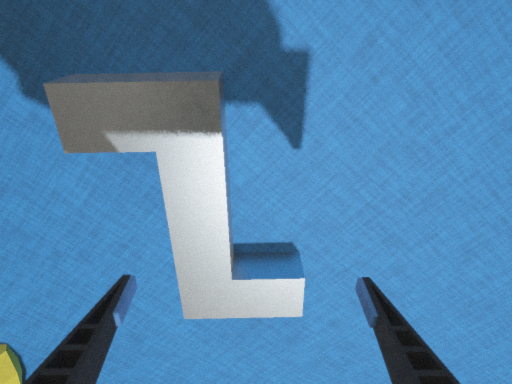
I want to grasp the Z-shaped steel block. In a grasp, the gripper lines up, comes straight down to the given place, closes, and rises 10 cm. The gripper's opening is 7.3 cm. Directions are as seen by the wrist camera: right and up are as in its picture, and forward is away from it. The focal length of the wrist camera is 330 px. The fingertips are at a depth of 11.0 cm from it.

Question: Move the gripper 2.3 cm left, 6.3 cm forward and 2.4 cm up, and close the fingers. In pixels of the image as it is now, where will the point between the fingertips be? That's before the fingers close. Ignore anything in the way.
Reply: (205, 203)

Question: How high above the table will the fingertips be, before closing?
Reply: 0.4 cm

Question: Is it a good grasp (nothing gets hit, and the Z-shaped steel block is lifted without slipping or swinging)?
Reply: Yes.

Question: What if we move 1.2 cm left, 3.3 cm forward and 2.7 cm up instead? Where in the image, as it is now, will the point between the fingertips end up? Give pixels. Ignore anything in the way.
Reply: (221, 199)

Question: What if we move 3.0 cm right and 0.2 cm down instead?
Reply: (337, 286)

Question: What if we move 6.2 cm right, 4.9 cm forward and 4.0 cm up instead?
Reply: (378, 171)

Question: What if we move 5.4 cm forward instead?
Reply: (250, 252)

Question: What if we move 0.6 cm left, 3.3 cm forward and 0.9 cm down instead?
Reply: (234, 281)

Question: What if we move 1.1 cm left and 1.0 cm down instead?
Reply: (215, 311)

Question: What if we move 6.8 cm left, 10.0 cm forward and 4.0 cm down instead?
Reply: (144, 302)
